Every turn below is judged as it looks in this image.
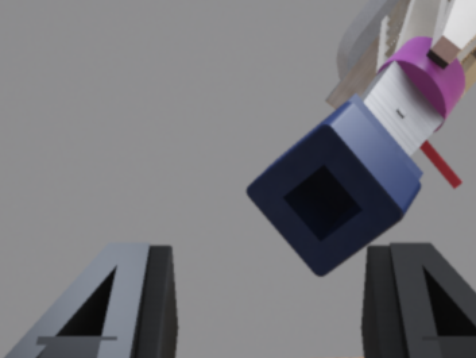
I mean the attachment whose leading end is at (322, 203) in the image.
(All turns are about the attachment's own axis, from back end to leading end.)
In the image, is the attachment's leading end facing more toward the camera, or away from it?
toward
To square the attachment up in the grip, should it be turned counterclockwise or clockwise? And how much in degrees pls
counterclockwise, 11 degrees
